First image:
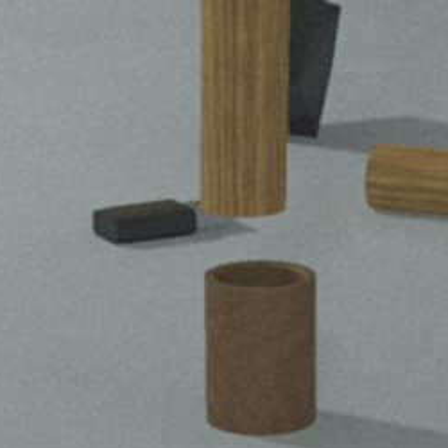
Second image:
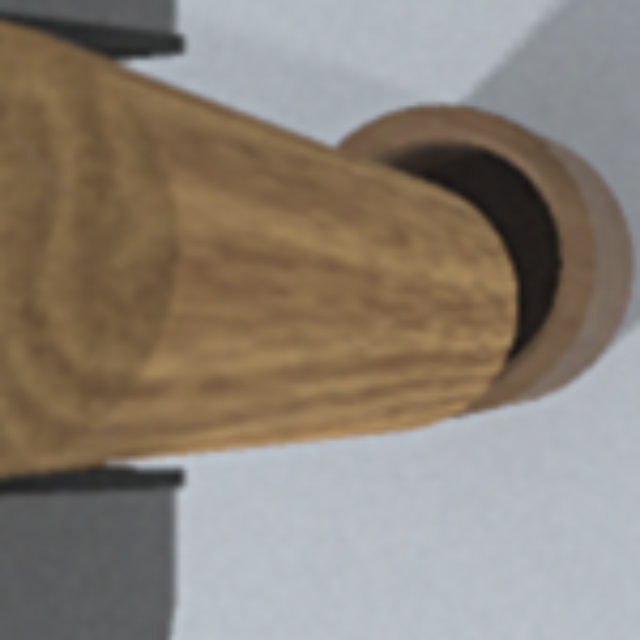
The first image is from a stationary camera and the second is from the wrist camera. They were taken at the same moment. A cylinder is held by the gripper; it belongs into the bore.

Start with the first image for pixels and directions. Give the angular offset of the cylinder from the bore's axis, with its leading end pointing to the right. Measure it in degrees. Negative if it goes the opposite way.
-1.0
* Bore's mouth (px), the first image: [260, 274]
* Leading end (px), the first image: [242, 206]
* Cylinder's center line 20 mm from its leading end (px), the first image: [244, 109]
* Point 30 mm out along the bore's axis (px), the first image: [259, 130]
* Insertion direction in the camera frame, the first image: [-0.01, 0.94, 0.34]
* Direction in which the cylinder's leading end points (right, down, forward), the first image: [-0.03, 0.94, 0.34]
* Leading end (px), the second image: [390, 305]
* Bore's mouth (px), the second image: [438, 261]
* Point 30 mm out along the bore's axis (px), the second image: [369, 253]
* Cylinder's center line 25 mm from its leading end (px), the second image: [324, 296]
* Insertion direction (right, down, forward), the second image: [0.24, -0.02, 0.97]
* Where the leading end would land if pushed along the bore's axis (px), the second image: [421, 305]
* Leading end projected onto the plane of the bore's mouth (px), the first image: [243, 274]

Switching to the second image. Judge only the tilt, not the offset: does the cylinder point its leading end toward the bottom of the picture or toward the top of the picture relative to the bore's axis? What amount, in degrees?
1.1 deg down

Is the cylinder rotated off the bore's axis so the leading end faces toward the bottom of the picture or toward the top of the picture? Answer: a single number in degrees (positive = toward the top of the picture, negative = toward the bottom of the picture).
-1.1

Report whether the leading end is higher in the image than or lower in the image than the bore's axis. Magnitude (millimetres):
3.3 mm lower

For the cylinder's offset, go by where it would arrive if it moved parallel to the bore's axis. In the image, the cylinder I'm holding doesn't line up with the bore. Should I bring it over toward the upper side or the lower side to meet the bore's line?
upper
